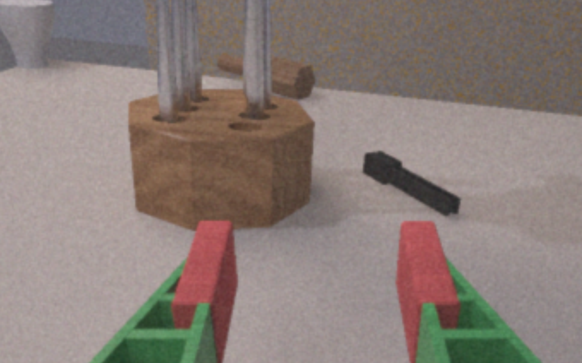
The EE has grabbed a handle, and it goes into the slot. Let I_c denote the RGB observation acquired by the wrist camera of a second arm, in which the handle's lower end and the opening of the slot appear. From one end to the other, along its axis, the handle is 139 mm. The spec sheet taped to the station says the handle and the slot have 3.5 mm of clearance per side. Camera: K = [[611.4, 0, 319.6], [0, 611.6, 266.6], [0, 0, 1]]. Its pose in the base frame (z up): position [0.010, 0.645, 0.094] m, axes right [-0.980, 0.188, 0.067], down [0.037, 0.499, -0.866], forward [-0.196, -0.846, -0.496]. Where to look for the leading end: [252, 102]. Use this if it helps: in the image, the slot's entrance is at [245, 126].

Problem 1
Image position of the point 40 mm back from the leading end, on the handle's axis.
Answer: [253, 2]
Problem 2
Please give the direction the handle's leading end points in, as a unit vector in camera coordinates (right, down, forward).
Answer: [-0.07, 0.87, 0.50]
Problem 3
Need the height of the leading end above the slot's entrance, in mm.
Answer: 11.0 mm
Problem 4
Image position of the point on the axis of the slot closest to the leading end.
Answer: [245, 101]
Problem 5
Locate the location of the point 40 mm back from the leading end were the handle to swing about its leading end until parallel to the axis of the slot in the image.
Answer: [253, 2]
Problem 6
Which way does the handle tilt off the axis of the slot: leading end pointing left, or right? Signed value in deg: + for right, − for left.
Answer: 0
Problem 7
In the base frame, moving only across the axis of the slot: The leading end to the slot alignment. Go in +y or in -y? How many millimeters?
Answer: Hard to tell from this view: probably between 8.0 mm -y and 2.0 mm +y. A closer look or another angle would help.
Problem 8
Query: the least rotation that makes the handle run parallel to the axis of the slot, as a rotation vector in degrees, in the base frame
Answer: [0, 0, 0]
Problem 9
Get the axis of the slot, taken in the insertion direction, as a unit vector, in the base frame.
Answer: [0.00, 0.00, -1.00]
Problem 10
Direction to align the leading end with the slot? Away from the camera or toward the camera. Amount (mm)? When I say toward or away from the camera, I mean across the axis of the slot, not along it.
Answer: Can't tell exactly from this view: somewhere between 9.0 mm toward and 2.0 mm away. A closer look or another angle would help.
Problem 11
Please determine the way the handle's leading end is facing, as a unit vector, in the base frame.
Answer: [0.00, 0.00, -1.00]
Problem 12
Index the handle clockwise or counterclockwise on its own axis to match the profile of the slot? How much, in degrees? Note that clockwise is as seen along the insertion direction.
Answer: Can't tell exactly from this view: somewhere between 34° clockwise and 9° counterclockwise. I'd look again from closer, or from another side.
